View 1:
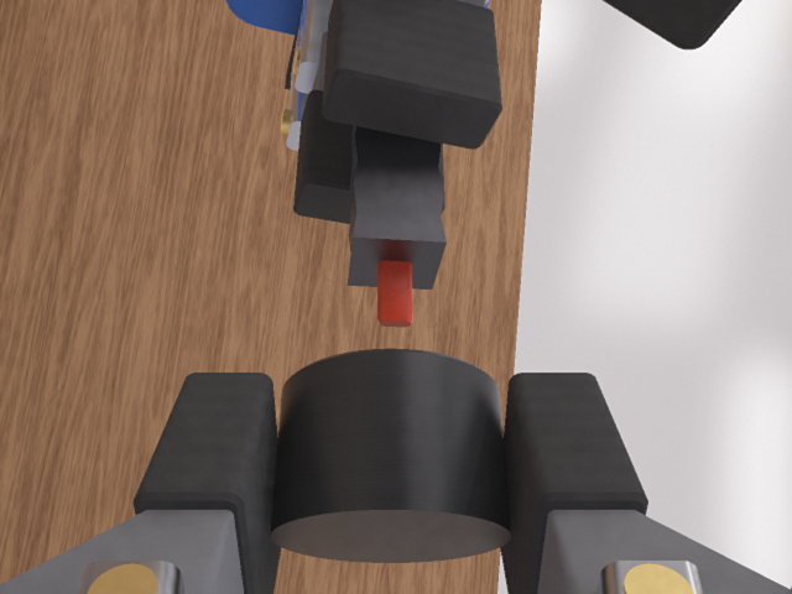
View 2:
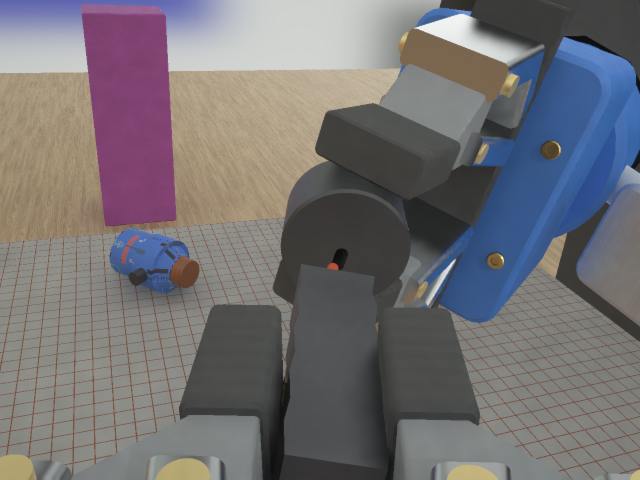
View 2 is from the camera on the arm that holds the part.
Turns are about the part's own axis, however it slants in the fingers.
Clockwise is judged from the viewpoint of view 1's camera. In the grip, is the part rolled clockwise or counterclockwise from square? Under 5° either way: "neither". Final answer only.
Counterclockwise
